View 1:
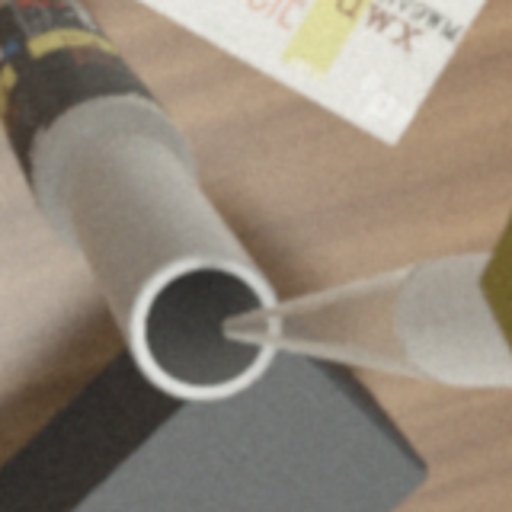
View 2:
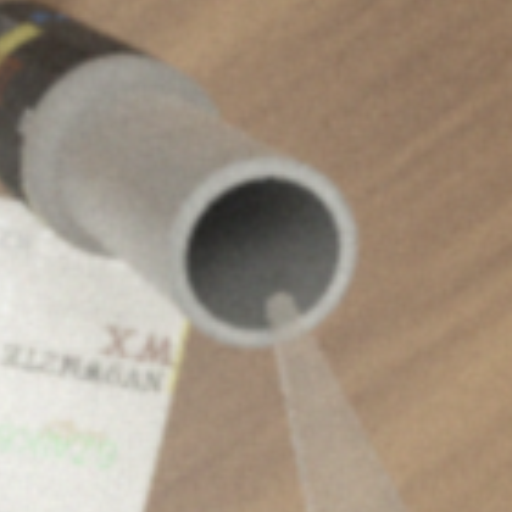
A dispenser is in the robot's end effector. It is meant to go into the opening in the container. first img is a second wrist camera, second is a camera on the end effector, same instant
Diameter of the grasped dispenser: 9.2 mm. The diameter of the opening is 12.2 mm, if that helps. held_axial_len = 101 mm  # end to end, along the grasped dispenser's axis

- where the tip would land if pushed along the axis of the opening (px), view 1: (217, 304)
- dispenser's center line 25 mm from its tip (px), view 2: (348, 494)
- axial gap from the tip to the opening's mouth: 7.0 mm
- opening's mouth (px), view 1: (205, 327)
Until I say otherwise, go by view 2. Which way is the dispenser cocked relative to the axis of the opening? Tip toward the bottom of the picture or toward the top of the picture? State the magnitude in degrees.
up, 21 degrees
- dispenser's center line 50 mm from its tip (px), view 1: (464, 320)
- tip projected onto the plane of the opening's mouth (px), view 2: (257, 286)
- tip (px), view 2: (279, 303)
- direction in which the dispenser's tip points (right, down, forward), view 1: [-0.16, 0.19, 0.97]
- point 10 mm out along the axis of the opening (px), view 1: (227, 362)
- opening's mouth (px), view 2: (262, 254)
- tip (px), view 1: (232, 328)
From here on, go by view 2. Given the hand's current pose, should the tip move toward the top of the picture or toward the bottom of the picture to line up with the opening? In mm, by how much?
up, 2.5 mm
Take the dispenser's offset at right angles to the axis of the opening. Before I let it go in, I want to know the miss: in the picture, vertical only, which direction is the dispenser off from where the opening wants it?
Down
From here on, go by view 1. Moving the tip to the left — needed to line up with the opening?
yes
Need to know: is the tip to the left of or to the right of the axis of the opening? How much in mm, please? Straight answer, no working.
right, 1.1 mm
